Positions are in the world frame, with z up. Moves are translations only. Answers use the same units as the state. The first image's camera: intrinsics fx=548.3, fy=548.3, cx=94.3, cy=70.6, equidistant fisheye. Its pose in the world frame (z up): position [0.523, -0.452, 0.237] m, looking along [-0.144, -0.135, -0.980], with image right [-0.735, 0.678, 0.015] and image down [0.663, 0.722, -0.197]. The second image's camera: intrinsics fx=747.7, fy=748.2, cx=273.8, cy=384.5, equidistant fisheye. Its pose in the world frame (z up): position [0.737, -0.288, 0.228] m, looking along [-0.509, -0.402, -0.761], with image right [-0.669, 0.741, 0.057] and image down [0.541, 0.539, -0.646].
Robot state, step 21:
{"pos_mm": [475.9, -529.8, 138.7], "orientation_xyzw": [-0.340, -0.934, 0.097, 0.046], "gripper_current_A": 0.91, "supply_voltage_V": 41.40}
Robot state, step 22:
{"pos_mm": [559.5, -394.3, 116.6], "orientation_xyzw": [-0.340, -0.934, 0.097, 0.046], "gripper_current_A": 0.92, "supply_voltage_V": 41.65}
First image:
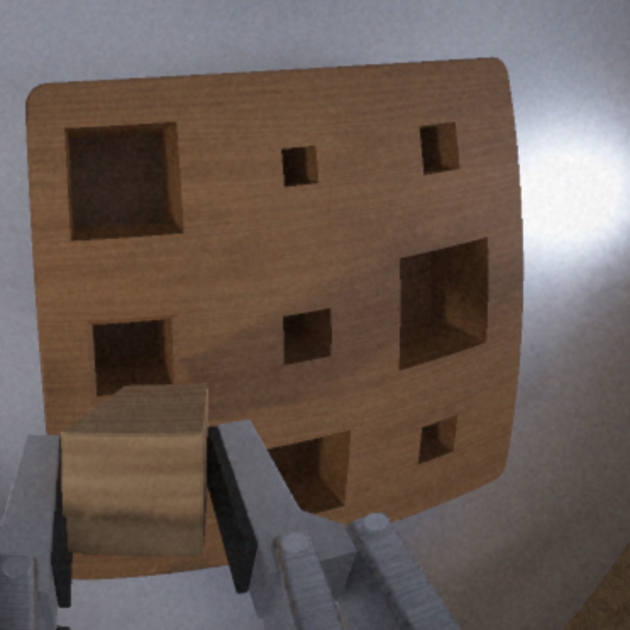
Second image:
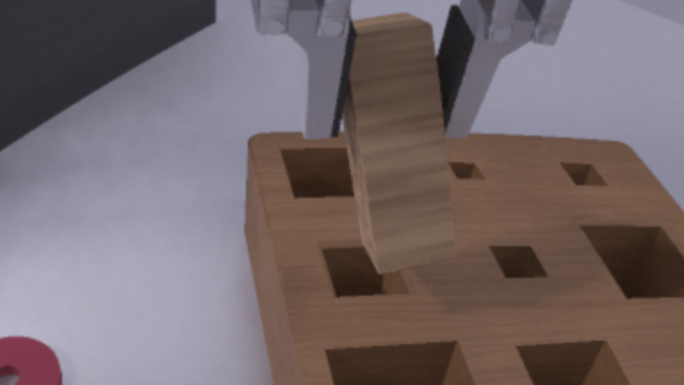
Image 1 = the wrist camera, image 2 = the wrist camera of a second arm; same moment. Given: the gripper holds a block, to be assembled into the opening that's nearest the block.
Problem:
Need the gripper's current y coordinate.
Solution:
-394.3 mm

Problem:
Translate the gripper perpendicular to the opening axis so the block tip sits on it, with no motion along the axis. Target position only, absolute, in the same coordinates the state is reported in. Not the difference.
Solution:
[555.4, -411.6, 116.6]

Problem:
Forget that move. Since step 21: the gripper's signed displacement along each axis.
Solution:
[83.6, 135.5, -22.1]
